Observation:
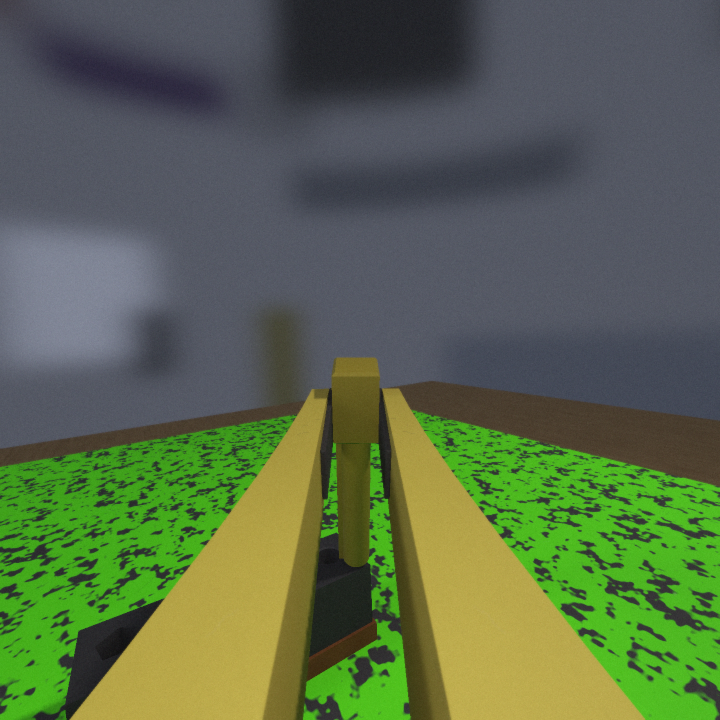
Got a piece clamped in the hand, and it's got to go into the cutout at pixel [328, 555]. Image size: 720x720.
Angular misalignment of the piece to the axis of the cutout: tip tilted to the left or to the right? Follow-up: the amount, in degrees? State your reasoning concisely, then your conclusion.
Tip at (356,555)
50 mm back along its center line: (355,453)
If it were straight, that would be at (351,436)
The difference has a component of 2.4 px to the right
At about 2.63 px/mm, that's 2.4 / 2.63 = 0.9 mm
Its top leans asin(0.9 / 50) = 1° that way, so its tip points to the left
Answer: 1 deg left

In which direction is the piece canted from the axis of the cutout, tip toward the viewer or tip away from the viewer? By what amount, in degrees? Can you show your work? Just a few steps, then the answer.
If it were straight, the piece would be seen about 56° from end-on
It's seen about 40° from end-on
Its top leans 56 - 40 = 16° toward the viewer, so its tip points away from the viewer
Answer: 16 deg away

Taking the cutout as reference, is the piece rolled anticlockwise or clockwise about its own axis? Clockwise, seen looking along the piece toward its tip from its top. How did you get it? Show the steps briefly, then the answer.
Across its tip, its midline runs from (341,555) to (371,555)
Matched to the cutout, that would run from (343,562) to (368,548)
So it's rolled about 32° clockwise
Answer: Clockwise

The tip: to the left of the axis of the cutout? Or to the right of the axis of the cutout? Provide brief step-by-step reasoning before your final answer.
Tip at (356,555), cutout at (328,555)
Gap along the axis ≈ 2.8 mm
Pushed straight in, it lands at (356,562)
Its miss has a component of 28.1 px to the right
Scale that way ≈ 2.39 px/mm
Offset = 28.1 / 2.39 = 11.8 mm
Answer: Right

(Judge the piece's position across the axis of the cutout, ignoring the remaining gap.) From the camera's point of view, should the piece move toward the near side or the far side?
Toward the far side.

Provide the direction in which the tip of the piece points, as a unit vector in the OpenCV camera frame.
[0.00, 0.93, 0.36]

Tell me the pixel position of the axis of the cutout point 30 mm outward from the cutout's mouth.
(324,487)

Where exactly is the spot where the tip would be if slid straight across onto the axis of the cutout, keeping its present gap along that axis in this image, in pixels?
(327,548)
